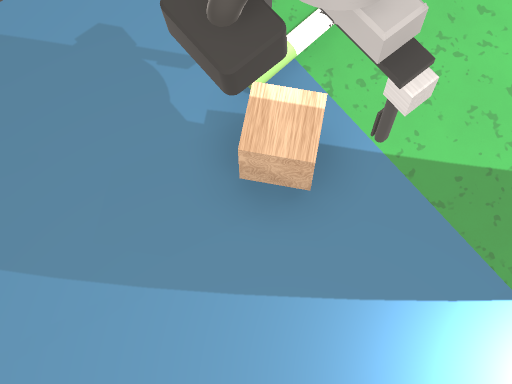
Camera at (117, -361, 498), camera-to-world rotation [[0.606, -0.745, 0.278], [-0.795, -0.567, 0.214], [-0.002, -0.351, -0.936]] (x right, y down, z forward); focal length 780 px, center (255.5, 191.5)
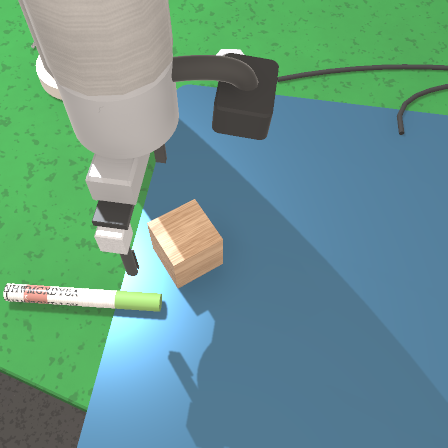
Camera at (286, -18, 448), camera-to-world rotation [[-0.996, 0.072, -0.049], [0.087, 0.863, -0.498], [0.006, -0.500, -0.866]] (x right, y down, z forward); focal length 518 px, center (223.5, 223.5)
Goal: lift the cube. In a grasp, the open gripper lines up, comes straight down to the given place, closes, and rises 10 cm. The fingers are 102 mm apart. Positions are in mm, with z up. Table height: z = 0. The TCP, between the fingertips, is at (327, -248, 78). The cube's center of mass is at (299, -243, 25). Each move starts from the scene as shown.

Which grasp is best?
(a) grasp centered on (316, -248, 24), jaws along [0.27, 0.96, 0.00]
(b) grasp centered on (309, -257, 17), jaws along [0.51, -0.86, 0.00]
(b)

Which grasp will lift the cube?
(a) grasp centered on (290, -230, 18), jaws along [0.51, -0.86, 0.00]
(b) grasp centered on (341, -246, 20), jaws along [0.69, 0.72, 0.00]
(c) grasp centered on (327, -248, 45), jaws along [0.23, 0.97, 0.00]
(a)

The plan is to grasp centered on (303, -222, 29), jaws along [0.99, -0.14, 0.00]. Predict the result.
It slips out as the fingers close.

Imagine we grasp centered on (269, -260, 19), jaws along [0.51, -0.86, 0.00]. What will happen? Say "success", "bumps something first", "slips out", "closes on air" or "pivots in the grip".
closes on air

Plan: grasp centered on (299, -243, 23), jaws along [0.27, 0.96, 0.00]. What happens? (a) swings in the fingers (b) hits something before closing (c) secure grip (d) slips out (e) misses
c

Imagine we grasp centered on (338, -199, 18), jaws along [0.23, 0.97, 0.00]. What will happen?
A finger hits the cube on the way in.
